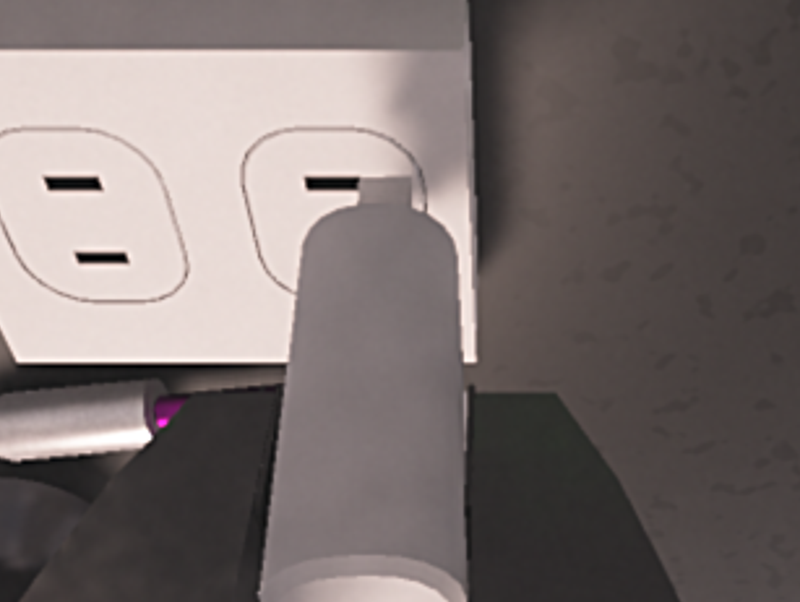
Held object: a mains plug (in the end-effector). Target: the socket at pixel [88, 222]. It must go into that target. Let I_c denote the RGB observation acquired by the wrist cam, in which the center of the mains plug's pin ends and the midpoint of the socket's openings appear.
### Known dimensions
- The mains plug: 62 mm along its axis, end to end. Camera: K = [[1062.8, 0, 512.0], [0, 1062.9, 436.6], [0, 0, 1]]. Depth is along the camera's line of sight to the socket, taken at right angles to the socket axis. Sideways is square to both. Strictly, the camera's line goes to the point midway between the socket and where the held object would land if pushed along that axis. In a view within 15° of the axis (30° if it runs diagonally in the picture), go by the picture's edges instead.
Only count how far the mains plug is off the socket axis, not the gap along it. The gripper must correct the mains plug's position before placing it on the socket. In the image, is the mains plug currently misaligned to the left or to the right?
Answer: To the right
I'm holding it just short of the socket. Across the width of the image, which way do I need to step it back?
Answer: To the left.
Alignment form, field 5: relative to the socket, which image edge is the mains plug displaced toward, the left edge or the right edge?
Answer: Right edge
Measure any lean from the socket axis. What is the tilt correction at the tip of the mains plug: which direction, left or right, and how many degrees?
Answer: Right, 3°
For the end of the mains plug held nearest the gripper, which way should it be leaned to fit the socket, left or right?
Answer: left
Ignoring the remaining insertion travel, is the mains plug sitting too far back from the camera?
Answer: No.
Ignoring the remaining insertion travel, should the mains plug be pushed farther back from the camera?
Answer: Yes.
